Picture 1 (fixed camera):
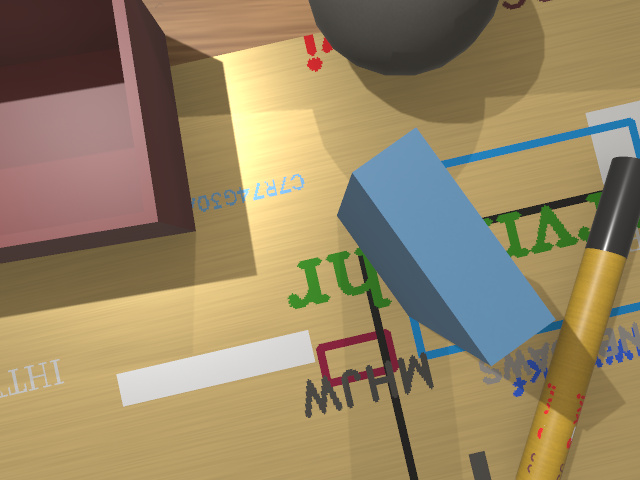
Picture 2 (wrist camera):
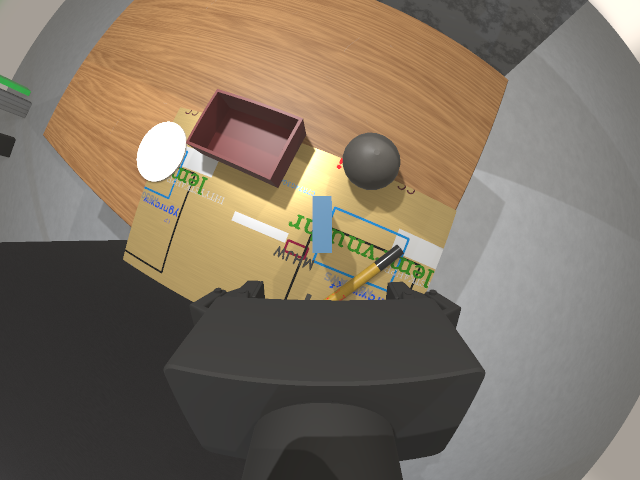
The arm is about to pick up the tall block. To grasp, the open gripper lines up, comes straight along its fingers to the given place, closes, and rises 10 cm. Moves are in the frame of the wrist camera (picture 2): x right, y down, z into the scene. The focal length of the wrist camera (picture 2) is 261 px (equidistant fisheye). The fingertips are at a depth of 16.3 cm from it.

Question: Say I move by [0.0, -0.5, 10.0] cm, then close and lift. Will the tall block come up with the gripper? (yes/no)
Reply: no

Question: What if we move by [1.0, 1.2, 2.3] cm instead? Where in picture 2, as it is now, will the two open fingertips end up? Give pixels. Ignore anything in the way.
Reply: [285, 305] and [391, 305]

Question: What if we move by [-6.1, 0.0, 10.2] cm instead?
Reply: [229, 274] and [301, 276]

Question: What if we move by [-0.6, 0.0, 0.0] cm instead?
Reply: [255, 295] and [376, 297]

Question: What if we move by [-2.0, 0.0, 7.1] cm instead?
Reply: [259, 279] and [344, 280]

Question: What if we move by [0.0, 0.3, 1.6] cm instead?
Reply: [269, 296] and [380, 297]

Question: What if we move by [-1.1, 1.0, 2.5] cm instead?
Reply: [258, 301] and [362, 303]

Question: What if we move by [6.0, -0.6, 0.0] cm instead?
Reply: [358, 287] and [466, 284]

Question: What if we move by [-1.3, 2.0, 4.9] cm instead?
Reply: [262, 306] and [355, 307]
